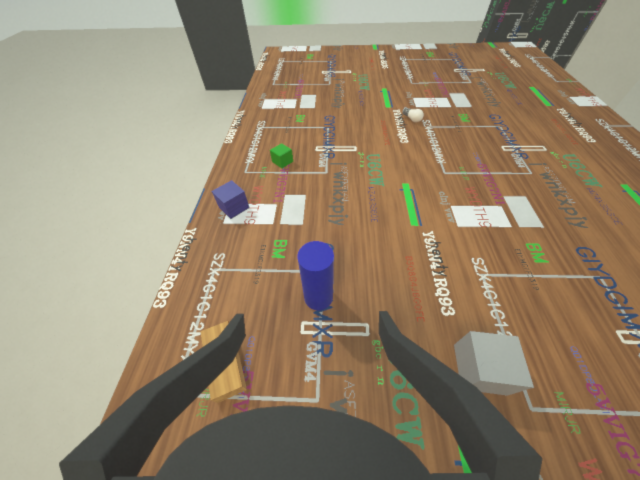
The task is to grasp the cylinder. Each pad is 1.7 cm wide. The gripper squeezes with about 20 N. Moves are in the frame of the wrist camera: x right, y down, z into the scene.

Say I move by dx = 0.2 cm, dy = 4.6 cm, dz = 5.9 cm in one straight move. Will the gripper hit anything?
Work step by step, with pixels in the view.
Path of the gripper's tip: (311, 323) to (315, 354)
Height above the table: 11.0 cm to 3.5 cm
Nothing is in the way.
Answer: No.
